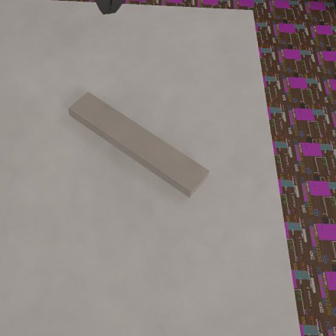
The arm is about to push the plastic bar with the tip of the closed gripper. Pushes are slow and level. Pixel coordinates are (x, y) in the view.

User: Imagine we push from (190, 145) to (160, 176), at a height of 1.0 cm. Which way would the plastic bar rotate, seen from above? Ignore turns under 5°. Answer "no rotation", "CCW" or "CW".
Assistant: CW
